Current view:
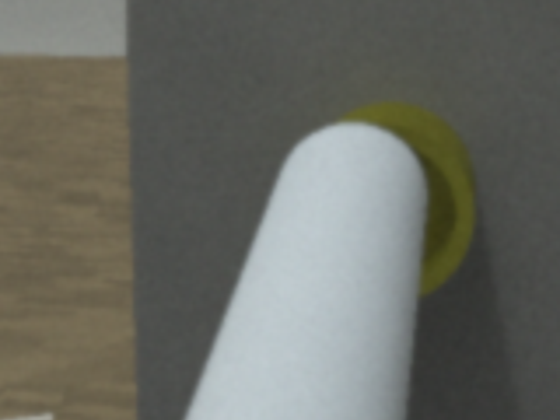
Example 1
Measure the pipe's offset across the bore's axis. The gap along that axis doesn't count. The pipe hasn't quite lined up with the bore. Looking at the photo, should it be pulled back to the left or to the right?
It should be pulled back to the right.

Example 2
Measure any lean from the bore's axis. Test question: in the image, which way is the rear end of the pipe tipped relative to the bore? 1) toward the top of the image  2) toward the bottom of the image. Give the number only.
2

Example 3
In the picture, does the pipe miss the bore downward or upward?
It misses upward in the picture.

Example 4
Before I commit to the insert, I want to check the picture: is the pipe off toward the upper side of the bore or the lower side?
It's off toward the upper side in the picture.

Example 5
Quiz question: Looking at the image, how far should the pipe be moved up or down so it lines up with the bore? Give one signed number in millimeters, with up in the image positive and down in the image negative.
-4.0 mm
